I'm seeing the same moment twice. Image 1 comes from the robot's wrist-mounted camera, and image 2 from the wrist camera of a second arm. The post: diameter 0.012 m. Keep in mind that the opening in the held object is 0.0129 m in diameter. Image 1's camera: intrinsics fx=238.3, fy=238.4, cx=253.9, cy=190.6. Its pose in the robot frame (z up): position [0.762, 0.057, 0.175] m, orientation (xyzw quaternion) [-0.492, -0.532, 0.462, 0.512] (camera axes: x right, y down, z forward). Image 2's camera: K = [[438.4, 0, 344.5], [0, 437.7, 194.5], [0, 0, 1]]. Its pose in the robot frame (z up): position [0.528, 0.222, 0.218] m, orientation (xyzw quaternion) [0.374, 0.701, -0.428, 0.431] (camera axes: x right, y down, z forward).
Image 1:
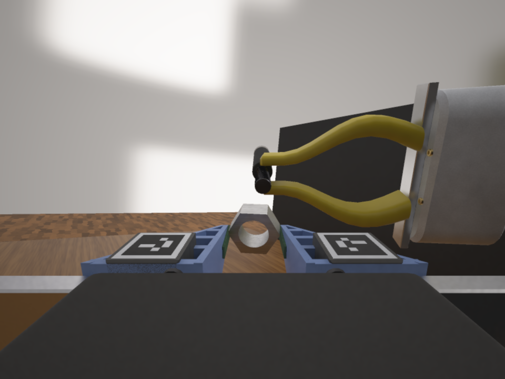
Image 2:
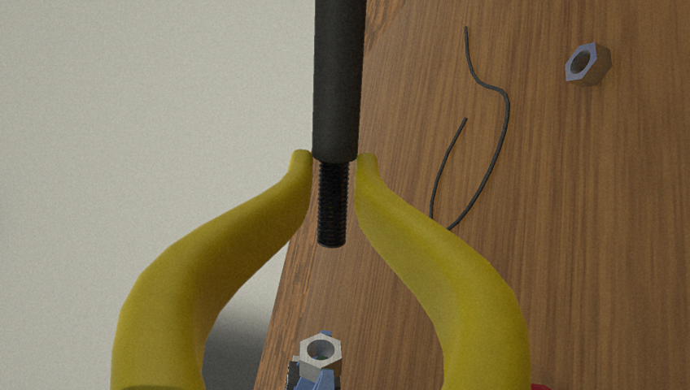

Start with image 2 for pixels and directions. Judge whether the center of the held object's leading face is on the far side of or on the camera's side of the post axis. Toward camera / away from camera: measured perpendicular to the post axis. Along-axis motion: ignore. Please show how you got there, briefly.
Image 2: leading end at [320, 349], post at [331, 242]
Image 1: leading end at [255, 222], post at [262, 186]
Let g be the gap along the axis, d the offset away from image 2's camera, and s the offset to the right in image 2
s ≈ -2.8 mm
In image 2 it looks 49.2 mm out along the axis: 0.89 g - 0.45 d = 49.2
In image 1 it looks -4.0 mm across the axis (right is positive): -1.0 d = -4.0
Solving: g = 57.3 mm, d = 4.0 mm
Final answer: Far side

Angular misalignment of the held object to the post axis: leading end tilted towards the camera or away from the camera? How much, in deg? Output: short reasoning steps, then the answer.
Leading end at [320, 349]
10 mm back along its center line: [320, 365]
If it were straight, that would be at [320, 366]
The difference has a component of 1.1 px away from the camera
At about 1.54 px/mm, that's 1.1 / 1.54 = 0.7 mm
Its rear end leans asin(0.7 / 10) = 4° that way, so its leading end points towards the camera
Final answer: Towards, 4°
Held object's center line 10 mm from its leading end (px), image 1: [253, 234]
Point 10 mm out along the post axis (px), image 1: [263, 191]
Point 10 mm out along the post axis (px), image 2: [330, 263]
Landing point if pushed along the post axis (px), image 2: [324, 237]
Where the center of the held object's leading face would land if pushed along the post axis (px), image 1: [256, 182]
